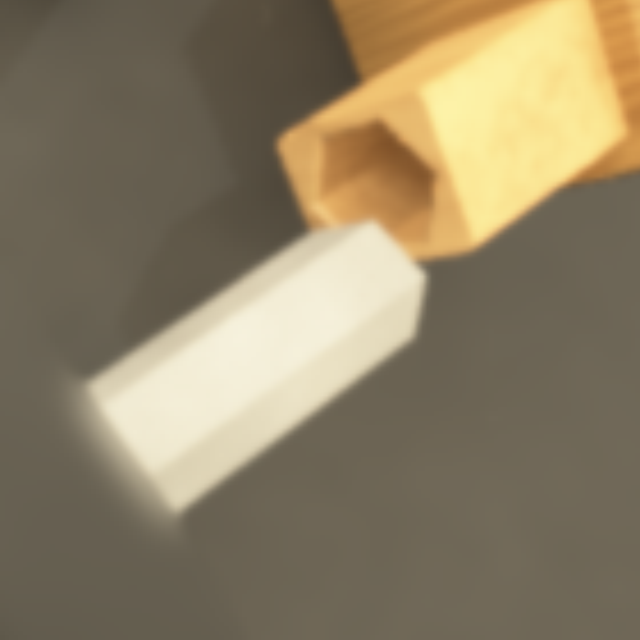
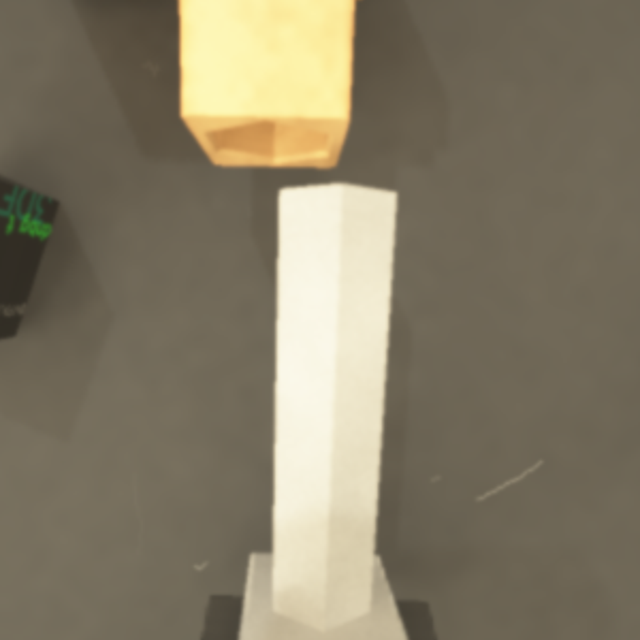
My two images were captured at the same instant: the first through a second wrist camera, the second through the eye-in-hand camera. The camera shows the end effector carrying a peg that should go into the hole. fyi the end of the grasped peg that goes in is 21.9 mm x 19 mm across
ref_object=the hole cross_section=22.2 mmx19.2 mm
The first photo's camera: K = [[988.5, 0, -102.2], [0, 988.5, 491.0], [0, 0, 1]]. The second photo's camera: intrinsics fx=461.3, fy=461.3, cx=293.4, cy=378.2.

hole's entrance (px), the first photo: [370, 190]
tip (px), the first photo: [363, 282]
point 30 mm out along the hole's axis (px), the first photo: [233, 283]
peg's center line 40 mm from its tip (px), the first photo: [175, 415]
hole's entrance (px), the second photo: [270, 145]
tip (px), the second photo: [334, 197]
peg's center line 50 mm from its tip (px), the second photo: [324, 468]
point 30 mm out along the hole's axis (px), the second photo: [268, 319]
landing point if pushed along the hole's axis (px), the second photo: [336, 145]
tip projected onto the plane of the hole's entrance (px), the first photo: [399, 257]
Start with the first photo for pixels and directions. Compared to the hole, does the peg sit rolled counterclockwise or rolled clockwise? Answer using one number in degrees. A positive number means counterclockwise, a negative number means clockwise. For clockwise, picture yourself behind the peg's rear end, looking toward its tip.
-2
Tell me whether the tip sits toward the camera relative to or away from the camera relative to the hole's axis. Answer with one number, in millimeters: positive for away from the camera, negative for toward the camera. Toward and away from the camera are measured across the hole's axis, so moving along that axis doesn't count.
+3.0
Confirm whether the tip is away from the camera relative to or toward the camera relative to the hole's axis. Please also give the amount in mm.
away, 3.0 mm
